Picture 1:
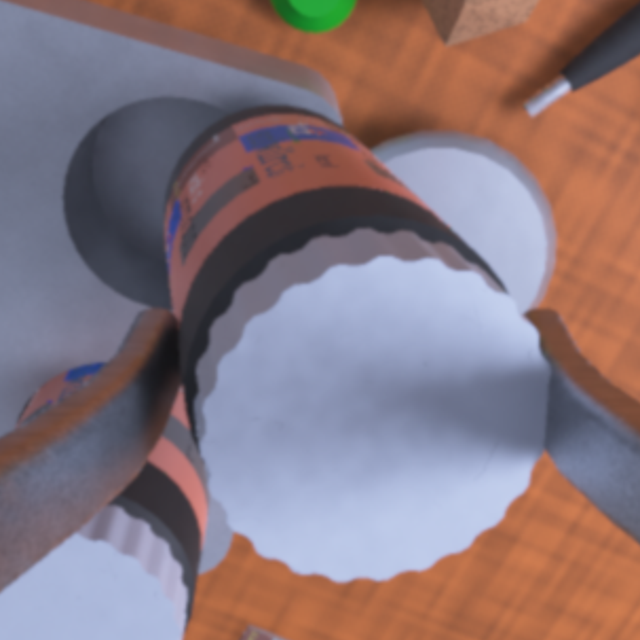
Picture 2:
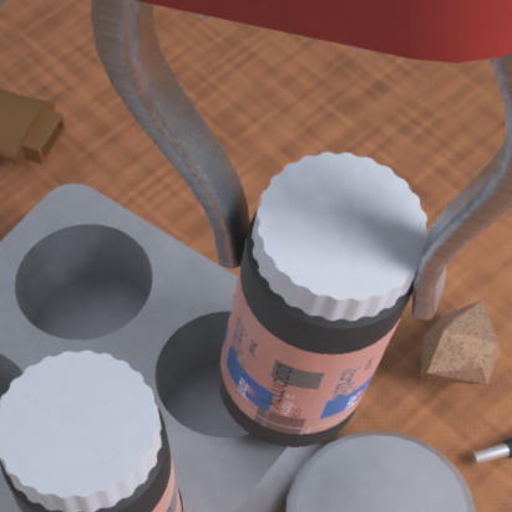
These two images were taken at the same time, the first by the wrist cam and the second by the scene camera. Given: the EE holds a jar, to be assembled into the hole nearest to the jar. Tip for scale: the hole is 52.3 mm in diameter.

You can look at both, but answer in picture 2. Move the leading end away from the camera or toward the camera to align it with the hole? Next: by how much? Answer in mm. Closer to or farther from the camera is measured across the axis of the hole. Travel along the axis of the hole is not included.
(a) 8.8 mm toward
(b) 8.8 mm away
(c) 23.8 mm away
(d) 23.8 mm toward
b
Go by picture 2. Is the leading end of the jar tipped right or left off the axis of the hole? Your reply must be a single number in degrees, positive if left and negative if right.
8
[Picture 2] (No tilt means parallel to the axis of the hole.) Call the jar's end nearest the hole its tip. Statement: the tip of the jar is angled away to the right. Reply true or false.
false
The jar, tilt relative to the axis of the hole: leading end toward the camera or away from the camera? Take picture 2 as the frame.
away
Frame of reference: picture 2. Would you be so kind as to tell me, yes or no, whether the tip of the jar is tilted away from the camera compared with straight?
Yes
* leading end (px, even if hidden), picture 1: [274, 213]
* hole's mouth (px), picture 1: [175, 208]
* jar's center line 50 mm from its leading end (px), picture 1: [311, 286]
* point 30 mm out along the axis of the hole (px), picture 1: [158, 245]
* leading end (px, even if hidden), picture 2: [289, 382]
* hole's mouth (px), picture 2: [227, 372]
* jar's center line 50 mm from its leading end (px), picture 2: [311, 316]
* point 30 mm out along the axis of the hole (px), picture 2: [223, 330]
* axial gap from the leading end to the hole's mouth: 6.6 mm
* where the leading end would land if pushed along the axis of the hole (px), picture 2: [289, 391]
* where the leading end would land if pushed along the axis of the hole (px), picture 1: [275, 206]
